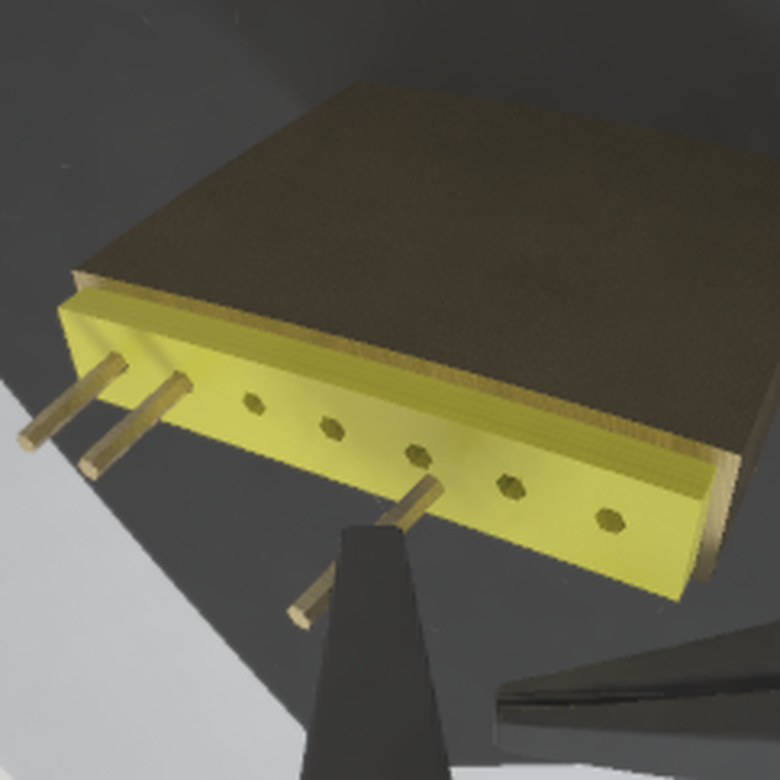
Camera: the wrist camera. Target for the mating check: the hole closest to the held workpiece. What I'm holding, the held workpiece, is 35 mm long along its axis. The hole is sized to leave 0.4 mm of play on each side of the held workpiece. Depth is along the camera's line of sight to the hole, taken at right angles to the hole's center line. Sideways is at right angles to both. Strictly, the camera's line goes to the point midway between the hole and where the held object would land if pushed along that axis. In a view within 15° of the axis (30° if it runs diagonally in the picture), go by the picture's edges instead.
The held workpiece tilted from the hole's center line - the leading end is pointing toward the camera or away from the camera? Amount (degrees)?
5 degrees toward
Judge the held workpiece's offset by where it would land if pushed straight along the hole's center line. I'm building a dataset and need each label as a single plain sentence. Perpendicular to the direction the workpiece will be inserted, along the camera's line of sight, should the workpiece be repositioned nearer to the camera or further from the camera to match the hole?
It should be repositioned further from the camera.
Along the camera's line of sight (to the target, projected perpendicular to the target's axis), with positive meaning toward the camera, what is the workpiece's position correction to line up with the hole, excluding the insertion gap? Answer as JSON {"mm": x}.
{"mm": -2.8}
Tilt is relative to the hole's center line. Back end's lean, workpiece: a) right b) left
b
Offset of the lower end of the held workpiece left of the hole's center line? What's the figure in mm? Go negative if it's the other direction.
-5.1
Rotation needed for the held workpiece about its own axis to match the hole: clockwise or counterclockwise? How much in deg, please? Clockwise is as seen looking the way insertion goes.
Hard to tell from this view: somewhere between 1 degree clockwise and 39 degrees counterclockwise. I'd look again from closer, or from another side.
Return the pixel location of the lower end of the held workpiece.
(434, 484)
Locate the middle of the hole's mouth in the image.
(418, 457)
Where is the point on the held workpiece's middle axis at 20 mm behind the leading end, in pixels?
(360, 557)
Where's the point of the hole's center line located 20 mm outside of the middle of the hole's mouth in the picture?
(360, 530)
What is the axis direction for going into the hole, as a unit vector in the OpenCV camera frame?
[0.50, -0.65, 0.58]
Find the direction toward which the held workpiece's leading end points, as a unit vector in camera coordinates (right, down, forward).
[0.62, -0.60, 0.50]
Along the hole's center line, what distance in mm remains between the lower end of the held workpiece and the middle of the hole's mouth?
5.2 mm
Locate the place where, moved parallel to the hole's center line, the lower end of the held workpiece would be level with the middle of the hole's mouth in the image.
(447, 466)
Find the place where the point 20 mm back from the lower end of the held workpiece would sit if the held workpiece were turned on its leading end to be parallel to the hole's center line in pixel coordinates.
(375, 562)
